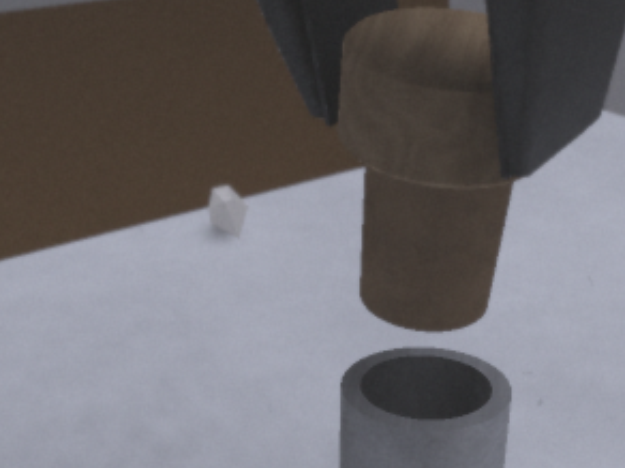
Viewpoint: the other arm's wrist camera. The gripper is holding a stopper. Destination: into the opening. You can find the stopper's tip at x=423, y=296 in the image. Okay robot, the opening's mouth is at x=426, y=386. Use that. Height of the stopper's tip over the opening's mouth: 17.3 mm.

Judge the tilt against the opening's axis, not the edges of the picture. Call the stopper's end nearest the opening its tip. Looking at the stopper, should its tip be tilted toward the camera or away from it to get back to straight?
toward
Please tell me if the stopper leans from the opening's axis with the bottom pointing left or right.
Left
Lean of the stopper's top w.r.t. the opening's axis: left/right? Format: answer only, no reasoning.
Right
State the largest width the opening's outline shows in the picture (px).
132 px
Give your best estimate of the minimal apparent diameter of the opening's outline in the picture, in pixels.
64 px
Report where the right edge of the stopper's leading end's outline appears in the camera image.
x=487, y=303
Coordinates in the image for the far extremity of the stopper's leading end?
x=426, y=265
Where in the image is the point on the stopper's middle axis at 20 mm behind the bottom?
x=438, y=179
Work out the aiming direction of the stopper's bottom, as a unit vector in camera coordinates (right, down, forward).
[-0.08, 0.78, 0.62]
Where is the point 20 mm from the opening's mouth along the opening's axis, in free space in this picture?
x=432, y=275
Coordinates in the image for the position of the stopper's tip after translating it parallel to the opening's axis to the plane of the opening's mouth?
x=418, y=392
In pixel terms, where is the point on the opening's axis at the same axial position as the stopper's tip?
x=431, y=290
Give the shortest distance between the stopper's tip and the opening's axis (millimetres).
2.7 mm
